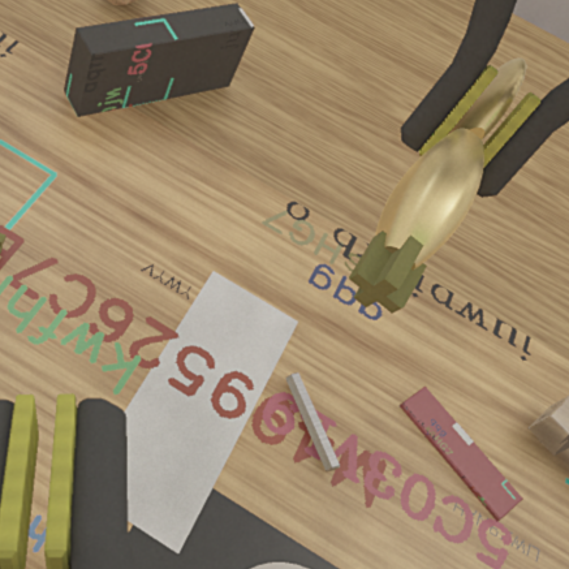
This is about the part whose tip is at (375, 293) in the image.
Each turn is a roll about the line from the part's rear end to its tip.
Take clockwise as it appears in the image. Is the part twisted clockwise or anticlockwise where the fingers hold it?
Clockwise

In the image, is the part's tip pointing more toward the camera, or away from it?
Toward

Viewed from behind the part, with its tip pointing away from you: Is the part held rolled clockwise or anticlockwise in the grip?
Anticlockwise

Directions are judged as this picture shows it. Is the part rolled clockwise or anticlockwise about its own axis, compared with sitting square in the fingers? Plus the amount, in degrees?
Clockwise, 7°
